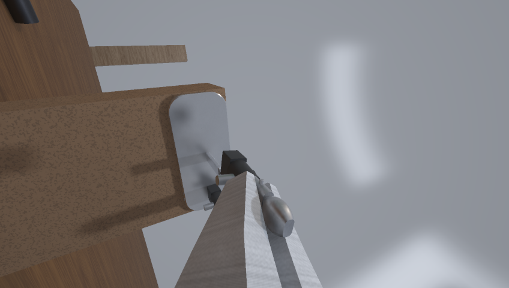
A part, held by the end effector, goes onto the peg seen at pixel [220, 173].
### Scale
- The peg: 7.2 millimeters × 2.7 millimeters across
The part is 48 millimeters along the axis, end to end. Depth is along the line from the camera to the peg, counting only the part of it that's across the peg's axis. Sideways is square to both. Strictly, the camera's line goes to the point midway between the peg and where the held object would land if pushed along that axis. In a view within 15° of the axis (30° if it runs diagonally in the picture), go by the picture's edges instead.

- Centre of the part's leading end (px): [228, 162]
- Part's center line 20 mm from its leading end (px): [246, 182]
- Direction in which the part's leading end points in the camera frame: [-0.46, -0.33, 0.82]
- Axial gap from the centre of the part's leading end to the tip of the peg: 24.3 mm
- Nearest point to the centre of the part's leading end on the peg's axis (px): [236, 193]
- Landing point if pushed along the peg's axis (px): [213, 145]
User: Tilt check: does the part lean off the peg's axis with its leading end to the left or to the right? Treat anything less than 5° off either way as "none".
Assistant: none
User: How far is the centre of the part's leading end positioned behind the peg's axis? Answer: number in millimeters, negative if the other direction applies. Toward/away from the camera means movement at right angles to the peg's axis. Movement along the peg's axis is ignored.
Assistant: -17.9
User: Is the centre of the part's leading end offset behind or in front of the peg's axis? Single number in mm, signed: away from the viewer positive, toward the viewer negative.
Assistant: -17.9
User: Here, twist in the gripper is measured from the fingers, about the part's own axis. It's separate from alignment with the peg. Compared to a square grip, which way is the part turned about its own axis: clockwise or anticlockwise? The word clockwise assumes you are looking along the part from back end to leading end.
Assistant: Anticlockwise
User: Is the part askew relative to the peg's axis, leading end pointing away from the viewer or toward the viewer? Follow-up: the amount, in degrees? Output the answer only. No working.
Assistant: 0°
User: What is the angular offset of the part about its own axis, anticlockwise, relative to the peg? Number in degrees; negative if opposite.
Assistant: -11
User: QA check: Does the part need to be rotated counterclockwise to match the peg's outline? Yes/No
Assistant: Yes
